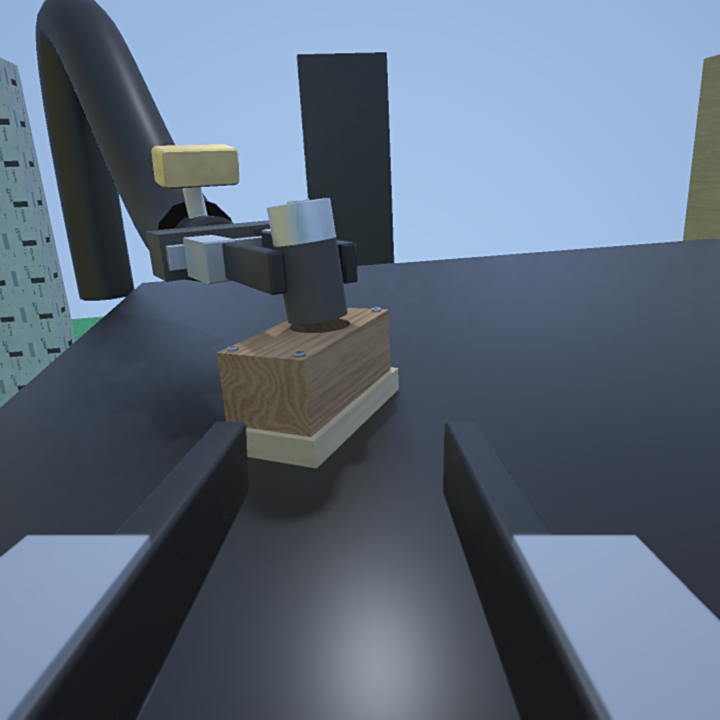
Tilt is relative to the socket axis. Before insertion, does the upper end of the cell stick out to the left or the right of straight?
left
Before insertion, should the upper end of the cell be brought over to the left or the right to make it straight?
right
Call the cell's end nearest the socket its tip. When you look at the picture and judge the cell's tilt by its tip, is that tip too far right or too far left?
The tip is too far right.
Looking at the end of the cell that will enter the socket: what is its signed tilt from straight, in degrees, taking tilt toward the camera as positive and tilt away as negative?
3°
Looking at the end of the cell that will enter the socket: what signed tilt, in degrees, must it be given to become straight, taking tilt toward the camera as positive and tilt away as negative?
-3°
